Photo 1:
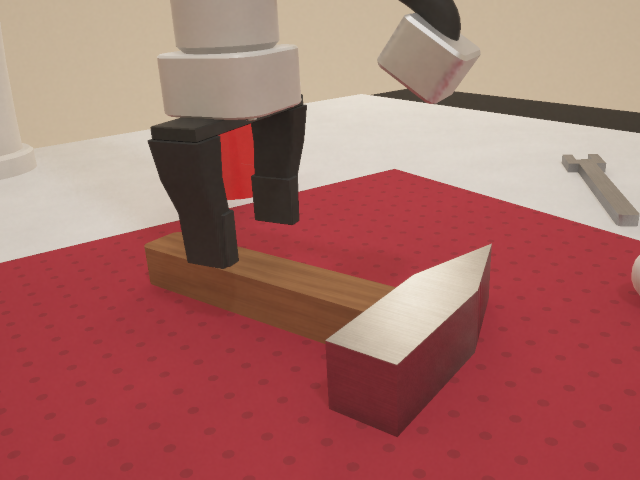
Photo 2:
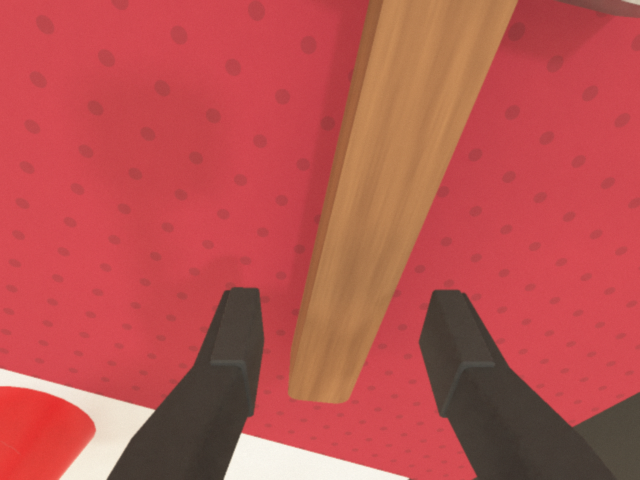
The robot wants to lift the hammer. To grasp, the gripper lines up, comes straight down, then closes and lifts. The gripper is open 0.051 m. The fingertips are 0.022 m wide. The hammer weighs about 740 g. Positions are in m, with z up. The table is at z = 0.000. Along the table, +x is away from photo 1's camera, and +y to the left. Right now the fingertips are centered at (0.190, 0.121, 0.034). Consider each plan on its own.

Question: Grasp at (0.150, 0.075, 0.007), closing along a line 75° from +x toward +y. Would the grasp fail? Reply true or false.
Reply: true

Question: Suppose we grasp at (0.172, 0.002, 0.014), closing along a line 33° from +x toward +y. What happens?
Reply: It swings in the fingers, since they grip too far from its center of mass.

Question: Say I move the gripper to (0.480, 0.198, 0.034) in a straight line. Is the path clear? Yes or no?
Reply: No
